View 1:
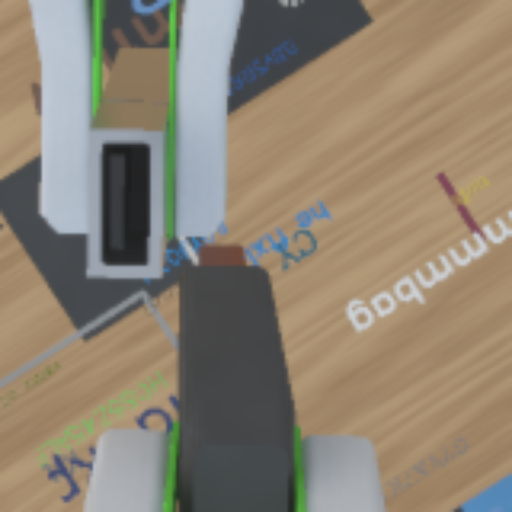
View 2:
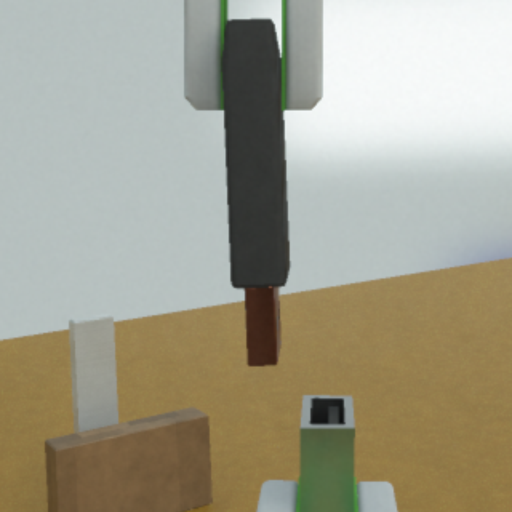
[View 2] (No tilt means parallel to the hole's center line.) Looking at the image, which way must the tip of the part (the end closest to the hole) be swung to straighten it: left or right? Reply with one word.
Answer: left
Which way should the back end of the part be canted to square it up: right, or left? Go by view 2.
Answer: It should be canted right.
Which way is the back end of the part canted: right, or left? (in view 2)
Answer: It's canted left.
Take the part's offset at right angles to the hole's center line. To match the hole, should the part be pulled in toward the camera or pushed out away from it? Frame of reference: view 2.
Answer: Pulled in
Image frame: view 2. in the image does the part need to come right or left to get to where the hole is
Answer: right
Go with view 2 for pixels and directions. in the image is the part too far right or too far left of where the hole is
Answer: too far left
